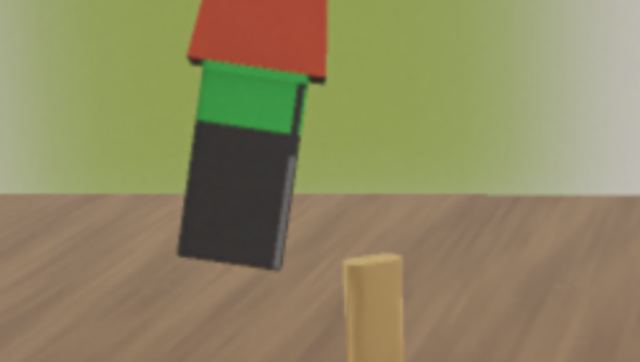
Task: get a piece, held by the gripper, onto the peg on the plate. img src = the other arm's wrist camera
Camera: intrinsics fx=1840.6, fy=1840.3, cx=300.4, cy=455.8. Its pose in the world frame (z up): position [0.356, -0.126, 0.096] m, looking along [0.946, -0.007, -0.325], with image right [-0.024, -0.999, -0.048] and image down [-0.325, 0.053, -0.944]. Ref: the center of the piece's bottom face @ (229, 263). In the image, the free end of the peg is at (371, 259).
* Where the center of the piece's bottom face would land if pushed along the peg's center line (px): (231, 287)
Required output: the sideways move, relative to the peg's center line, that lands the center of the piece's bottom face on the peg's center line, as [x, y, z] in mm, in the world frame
[10.3, -16.7, 0.0]
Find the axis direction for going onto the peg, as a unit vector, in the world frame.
[0.00, 0.00, -1.00]
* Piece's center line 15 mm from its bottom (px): (248, 131)
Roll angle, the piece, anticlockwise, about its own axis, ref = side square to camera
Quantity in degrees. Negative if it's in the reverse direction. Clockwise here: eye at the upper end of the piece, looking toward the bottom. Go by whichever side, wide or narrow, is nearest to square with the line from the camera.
-2
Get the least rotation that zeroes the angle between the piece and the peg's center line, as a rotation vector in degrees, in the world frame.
[-11, -12, 0]
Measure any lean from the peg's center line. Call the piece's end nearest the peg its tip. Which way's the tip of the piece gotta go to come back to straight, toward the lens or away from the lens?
Away
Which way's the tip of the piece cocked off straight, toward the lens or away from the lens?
Toward
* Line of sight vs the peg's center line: 77 degrees
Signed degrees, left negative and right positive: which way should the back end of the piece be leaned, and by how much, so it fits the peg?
-11°
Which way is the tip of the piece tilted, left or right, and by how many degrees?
Left, 11 degrees
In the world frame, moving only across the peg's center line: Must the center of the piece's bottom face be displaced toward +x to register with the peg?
Yes
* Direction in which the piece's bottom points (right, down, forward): [-0.15, 0.98, 0.11]
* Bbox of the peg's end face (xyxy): [342, 253, 400, 265]
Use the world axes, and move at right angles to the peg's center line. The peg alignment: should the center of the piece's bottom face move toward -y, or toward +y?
-y
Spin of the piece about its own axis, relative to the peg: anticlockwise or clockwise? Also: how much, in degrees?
23 degrees clockwise
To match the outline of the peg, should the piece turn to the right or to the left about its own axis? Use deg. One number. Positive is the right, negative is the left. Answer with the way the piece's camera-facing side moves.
23
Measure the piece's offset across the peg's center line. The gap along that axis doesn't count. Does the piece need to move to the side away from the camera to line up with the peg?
Yes
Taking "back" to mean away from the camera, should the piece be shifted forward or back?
back
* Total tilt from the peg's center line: 17 degrees
